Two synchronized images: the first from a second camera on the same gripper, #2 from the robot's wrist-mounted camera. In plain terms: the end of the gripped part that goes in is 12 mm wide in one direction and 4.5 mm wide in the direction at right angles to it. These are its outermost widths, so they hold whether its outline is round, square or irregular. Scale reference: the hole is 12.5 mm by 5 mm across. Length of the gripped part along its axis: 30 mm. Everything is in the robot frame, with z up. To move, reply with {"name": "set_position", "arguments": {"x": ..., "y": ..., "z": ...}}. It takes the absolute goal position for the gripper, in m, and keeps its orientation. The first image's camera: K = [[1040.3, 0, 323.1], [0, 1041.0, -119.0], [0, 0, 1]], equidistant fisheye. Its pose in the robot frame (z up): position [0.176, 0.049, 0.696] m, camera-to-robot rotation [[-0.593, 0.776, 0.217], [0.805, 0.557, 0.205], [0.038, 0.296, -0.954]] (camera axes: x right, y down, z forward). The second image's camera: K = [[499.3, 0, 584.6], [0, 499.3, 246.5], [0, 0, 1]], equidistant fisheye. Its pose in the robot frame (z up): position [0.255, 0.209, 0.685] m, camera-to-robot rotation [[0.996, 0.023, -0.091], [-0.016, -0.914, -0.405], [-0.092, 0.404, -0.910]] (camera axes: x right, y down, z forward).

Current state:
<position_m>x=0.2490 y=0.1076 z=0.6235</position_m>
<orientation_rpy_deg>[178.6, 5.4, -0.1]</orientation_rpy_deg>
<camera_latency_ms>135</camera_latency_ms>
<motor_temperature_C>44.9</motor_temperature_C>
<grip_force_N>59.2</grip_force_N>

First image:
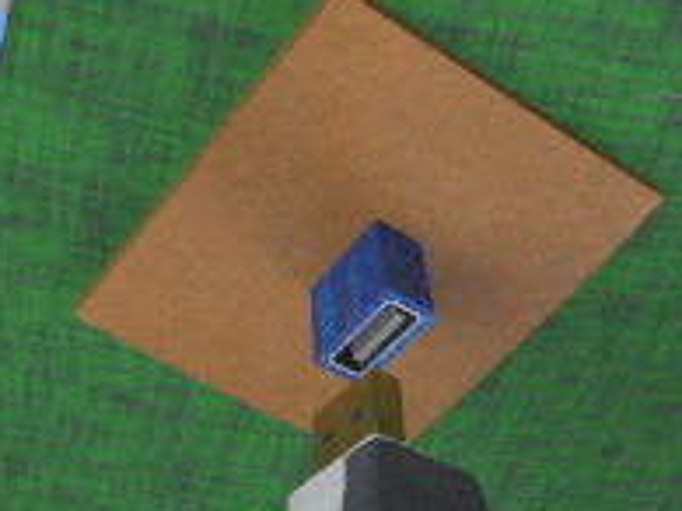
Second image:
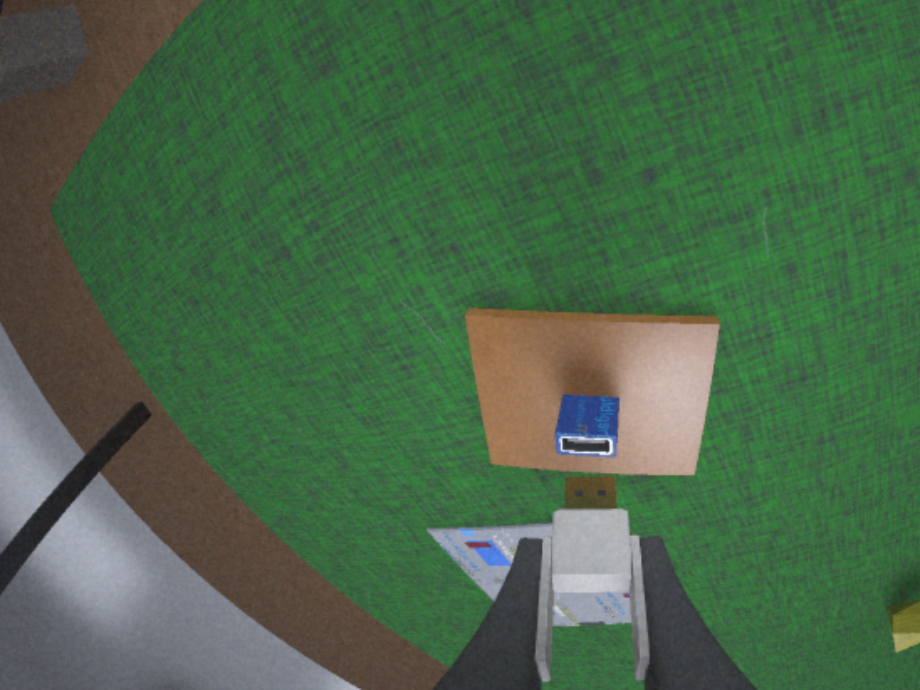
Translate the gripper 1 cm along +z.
{"name": "set_position", "arguments": {"x": 0.2490, "y": 0.1076, "z": 0.6335}}
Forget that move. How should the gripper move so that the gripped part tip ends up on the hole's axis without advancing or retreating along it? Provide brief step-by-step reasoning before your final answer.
Now at x=0.2490 y=0.1076 z=0.6235
Move by x=-0.0020 y=0.0023 z=0.0000
x: 0.2490 - 0.0020 = 0.2470
y: 0.1076 + 0.0023 = 0.1099
z: 0.6235 + 0.0000 = 0.6235
Answer: {"name": "set_position", "arguments": {"x": 0.2470, "y": 0.1099, "z": 0.6235}}
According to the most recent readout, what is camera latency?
135 ms
